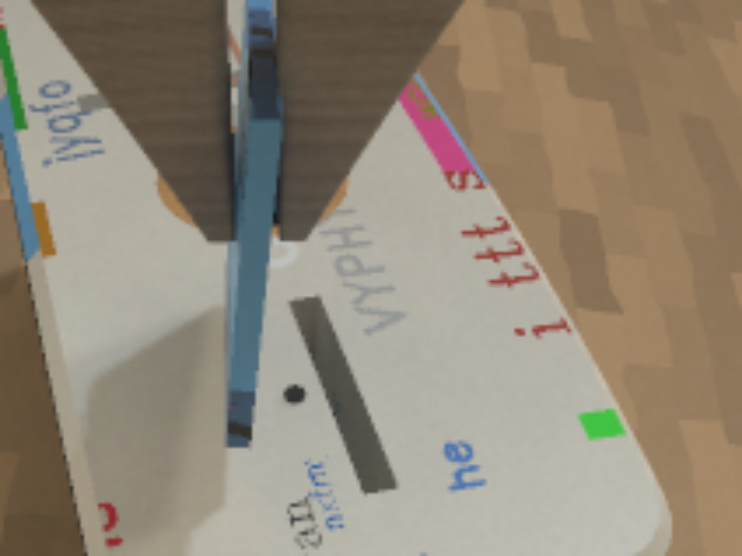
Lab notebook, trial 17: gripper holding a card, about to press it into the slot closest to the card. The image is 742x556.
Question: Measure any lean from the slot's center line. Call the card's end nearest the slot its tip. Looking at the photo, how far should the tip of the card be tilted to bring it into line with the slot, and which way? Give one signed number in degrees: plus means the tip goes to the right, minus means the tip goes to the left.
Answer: 4°
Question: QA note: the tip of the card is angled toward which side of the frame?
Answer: Left
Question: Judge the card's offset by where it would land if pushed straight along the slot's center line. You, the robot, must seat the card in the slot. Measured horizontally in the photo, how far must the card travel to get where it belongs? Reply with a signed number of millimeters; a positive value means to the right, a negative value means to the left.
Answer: +10 mm
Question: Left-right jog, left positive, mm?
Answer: -10 mm
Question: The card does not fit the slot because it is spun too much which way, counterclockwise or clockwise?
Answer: clockwise
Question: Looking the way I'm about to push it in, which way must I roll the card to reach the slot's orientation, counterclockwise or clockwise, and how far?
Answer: Counterclockwise, 14°.
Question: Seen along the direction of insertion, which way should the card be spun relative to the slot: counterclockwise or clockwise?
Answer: It should be spun counterclockwise.
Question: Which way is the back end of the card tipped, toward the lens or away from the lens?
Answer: Away from the lens
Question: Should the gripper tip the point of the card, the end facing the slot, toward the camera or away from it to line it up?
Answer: Away from it
